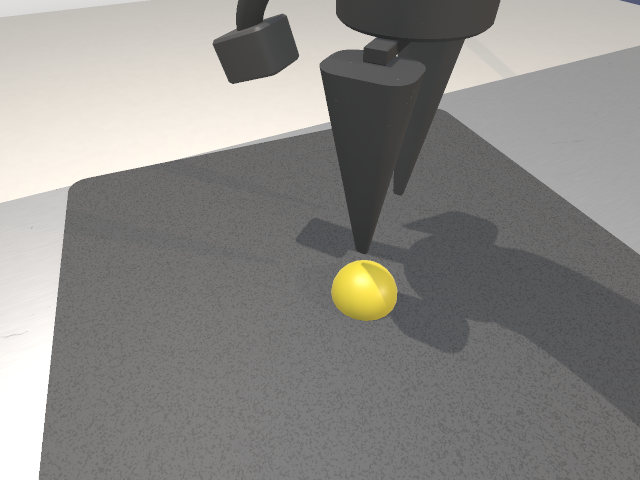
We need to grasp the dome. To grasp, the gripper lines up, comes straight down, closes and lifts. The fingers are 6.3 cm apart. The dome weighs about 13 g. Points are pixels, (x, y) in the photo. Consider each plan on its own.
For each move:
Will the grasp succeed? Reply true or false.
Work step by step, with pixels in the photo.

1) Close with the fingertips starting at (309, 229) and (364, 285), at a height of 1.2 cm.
Way in: a finger hits the dome at (368, 275).
Answer: false

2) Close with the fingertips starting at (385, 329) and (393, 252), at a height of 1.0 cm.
Way in: clear.
The fingers overlap it by 0.8 cm from their tips.
They meet a corner or a slope.
That's too steep for friction to hold.
Answer: false
